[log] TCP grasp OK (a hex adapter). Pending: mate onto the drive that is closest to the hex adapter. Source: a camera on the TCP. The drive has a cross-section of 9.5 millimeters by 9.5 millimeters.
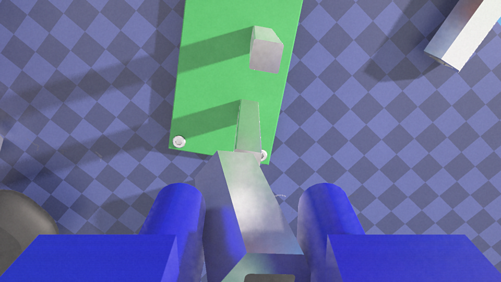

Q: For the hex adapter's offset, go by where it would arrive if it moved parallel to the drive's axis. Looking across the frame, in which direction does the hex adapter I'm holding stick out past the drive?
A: To the left.
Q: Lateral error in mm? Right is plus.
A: -4.8 mm
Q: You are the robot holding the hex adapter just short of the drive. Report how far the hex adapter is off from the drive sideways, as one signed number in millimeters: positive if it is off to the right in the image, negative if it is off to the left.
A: -4.8 mm
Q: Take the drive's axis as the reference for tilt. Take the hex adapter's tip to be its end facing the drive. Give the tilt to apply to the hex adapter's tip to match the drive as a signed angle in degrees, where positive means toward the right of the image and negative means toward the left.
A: +11°
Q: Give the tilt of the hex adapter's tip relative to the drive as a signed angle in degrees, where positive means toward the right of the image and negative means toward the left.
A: -11°
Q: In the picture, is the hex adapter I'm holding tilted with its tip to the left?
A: Yes
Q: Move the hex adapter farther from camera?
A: Yes
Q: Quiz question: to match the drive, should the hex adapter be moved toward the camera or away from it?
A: Away from it
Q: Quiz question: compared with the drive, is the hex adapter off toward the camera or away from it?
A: Toward it
